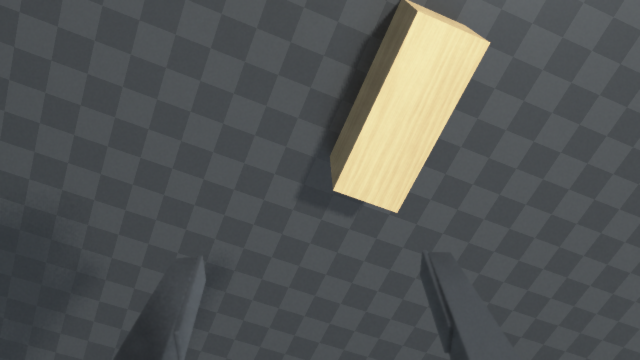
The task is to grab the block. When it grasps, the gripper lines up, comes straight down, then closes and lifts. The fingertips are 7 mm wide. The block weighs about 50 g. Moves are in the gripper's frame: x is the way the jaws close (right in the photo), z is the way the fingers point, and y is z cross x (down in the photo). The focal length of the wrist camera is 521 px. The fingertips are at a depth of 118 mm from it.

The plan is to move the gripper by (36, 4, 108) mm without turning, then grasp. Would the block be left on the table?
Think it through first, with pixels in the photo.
Open fingertips: (337, 117) and (454, 115)
Their height above the table: 24 mm
Way in: clear.
The fingers overlap it by 11 mm from their tips.
Width at the pads: 35 mm
Once gripped, the pads press on it about 20° from head-on.
Weight: about 50 g
Center of mass: (399, 107), 2 mm horizontally from the middle of where it's gripped
The pads can hold that.
Answer: No.

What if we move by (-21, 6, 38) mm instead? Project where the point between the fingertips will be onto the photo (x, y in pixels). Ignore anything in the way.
(241, 205)

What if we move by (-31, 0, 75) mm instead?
(223, 140)

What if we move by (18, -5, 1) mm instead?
(392, 241)
